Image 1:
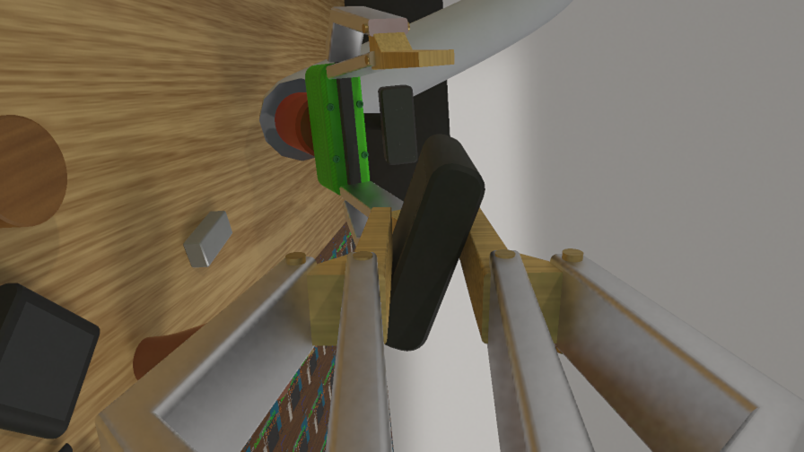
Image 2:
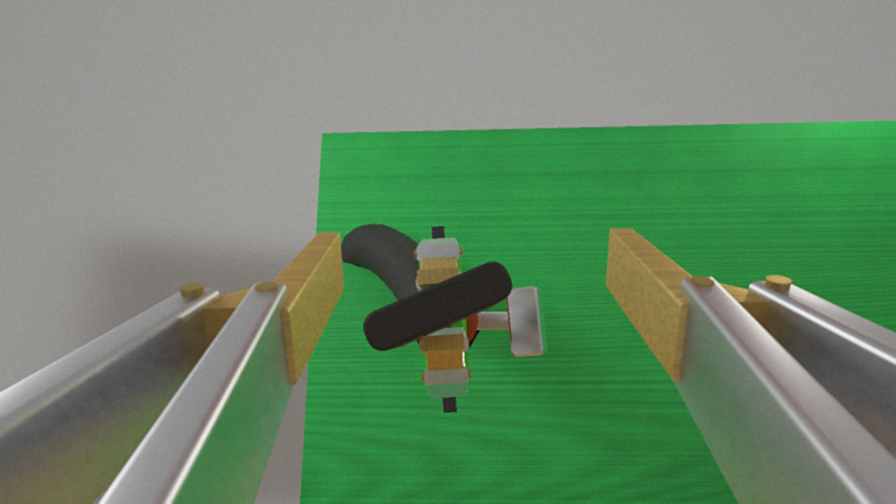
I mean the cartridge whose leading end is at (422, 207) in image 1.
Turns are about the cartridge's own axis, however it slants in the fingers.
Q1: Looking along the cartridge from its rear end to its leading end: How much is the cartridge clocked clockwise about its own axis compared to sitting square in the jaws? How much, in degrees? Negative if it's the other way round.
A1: 19
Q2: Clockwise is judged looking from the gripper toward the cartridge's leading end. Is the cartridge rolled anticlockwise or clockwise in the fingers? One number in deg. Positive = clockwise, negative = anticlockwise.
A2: 19
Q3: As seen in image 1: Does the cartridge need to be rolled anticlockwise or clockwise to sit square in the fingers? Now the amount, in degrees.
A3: 19 deg anticlockwise
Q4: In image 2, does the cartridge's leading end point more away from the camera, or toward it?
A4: Toward
